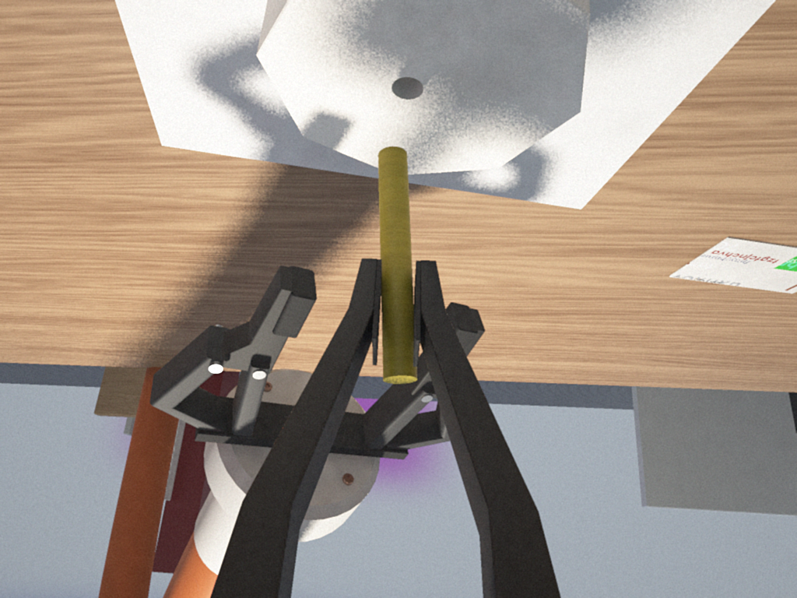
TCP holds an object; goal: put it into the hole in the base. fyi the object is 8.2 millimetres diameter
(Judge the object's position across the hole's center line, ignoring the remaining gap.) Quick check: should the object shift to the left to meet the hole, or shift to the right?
It should shift to the right.
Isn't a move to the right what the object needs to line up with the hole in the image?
Yes
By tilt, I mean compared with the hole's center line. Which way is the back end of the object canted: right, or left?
It's canted right.
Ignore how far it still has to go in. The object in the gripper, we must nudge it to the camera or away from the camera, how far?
To the camera, 7 mm.
